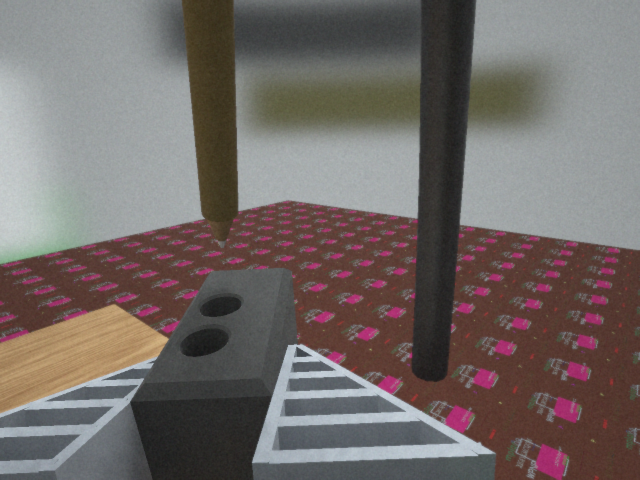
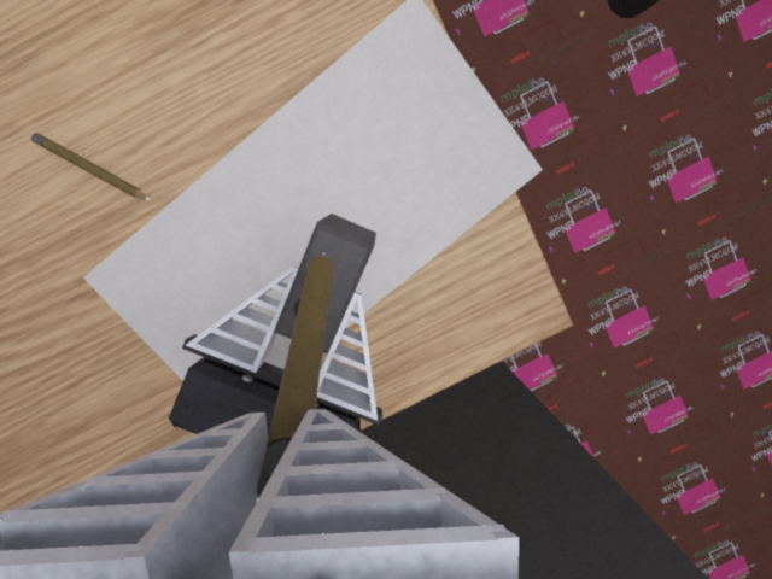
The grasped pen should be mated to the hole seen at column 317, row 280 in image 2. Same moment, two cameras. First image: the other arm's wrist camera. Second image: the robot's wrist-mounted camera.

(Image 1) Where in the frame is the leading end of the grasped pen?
(222, 246)
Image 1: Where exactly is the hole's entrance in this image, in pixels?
(220, 304)
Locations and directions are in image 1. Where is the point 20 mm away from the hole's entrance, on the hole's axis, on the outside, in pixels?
(209, 236)
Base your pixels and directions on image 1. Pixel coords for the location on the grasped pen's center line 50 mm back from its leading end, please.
(212, 70)
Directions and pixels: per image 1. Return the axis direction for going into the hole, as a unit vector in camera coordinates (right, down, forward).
[0.05, 0.93, 0.36]
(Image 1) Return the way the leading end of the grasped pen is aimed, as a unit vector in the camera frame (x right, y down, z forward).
[-0.11, 0.80, 0.59]
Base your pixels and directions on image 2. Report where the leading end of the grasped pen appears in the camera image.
(323, 253)
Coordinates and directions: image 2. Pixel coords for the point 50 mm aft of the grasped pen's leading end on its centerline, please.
(311, 320)
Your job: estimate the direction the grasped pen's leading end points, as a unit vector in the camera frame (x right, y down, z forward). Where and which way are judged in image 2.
[-0.04, -0.51, 0.86]
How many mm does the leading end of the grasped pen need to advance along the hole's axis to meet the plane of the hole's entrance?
11.3 mm
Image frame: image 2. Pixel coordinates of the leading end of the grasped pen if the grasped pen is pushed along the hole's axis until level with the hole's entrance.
(326, 250)
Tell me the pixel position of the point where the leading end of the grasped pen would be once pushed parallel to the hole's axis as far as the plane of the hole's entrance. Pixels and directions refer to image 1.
(227, 280)
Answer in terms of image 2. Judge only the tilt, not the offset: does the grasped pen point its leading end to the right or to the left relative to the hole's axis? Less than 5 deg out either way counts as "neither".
neither
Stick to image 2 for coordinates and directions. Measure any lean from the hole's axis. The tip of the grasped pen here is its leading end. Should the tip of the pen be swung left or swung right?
It should be swung right.
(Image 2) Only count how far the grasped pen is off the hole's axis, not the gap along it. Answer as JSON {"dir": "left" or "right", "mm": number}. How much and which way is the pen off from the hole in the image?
{"dir": "right", "mm": 4.5}
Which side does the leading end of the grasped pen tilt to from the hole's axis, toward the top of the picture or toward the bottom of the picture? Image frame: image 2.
Up
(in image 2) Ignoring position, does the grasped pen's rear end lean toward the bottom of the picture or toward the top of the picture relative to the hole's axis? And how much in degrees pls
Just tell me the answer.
Down, 18 deg
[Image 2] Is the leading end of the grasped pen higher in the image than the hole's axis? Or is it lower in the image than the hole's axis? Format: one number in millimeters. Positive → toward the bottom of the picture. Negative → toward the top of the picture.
-14.1
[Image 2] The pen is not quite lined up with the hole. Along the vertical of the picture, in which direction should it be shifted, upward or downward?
Downward
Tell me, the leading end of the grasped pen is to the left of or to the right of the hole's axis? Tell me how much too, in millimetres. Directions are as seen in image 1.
Right, 2.9 mm
